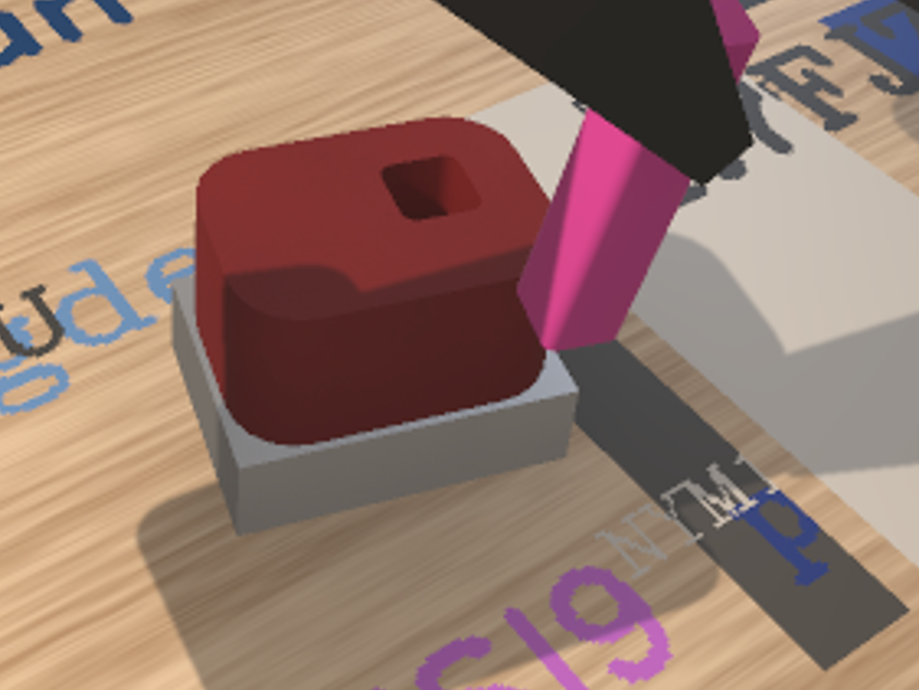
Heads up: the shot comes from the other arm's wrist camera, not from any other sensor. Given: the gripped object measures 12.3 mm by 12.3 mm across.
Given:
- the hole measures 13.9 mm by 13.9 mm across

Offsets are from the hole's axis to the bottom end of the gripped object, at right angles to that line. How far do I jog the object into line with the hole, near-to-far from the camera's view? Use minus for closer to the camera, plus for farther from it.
+24 mm
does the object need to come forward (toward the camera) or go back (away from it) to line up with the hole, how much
back, 24 mm
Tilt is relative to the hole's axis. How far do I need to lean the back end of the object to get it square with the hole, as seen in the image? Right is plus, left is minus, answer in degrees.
-8°
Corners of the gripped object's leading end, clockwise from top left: [512, 283], [586, 271], [621, 339], [545, 353]
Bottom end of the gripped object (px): [566, 311]
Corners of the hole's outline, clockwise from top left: [376, 167], [453, 153], [486, 207], [406, 223]
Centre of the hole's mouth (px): [430, 187]
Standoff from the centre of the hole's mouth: 2 mm
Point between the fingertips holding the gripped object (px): [677, 114]
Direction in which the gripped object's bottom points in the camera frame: [-0.14, 0.73, 0.67]
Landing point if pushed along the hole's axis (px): [565, 318]
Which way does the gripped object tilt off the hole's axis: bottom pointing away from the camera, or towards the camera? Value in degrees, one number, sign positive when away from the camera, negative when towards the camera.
7
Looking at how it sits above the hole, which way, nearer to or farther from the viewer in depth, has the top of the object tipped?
Toward the viewer
